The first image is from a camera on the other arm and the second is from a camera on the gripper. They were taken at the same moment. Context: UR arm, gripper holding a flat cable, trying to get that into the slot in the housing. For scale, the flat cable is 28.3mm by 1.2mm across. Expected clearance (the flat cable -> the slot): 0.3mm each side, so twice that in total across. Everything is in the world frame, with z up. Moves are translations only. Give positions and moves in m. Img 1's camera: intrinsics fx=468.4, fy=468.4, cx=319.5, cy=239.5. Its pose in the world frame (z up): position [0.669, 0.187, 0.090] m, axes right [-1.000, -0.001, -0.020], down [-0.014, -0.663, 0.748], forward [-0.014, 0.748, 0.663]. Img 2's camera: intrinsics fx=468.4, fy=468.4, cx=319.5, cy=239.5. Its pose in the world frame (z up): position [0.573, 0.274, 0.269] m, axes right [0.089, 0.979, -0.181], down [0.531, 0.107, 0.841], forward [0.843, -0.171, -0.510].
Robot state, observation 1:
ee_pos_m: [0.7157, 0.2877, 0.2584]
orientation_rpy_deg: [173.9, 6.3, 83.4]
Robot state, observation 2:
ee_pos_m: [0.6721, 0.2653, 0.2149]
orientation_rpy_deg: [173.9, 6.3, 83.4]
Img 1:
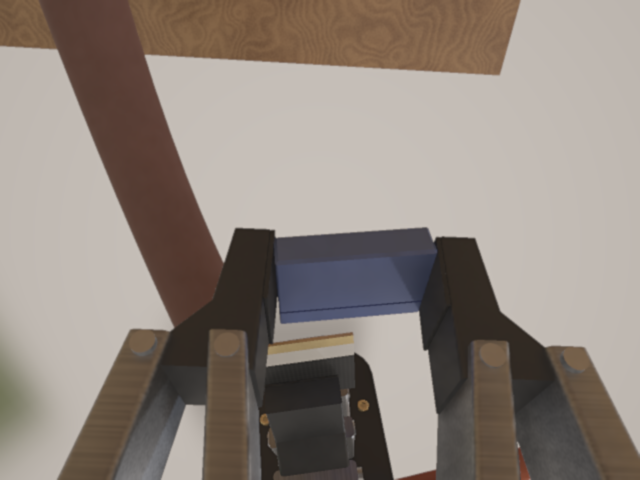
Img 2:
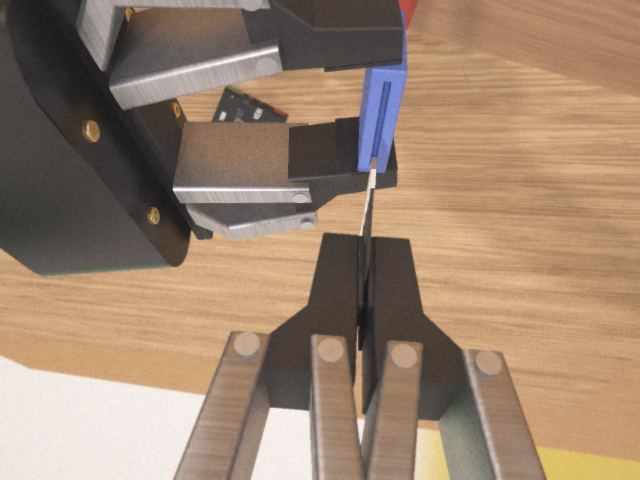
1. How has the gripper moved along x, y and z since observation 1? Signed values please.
[-0.0436, -0.0224, -0.0435]
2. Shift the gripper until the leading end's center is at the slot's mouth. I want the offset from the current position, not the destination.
[-0.0118, 0.0014, -0.0130]
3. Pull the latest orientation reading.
[173.9, 6.3, 83.4]
